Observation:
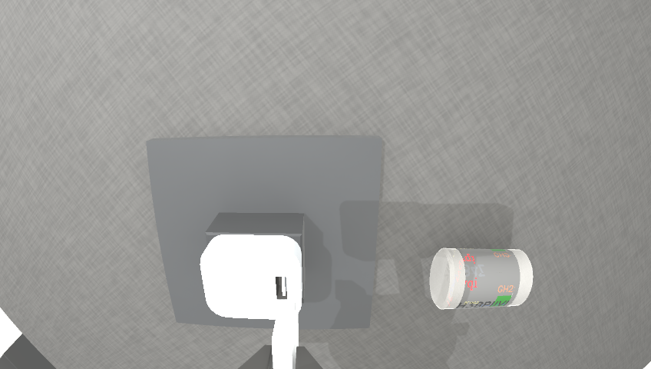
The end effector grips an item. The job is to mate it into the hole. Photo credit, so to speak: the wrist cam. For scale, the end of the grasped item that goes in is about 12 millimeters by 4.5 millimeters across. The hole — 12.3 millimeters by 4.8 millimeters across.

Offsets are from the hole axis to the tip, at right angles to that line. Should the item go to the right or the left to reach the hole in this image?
The left

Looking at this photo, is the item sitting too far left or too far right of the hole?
It's sitting too far right.

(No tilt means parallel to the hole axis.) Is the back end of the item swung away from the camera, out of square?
No

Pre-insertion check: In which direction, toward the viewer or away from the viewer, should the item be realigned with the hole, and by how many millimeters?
Away from the viewer, 2 mm

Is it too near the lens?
Yes
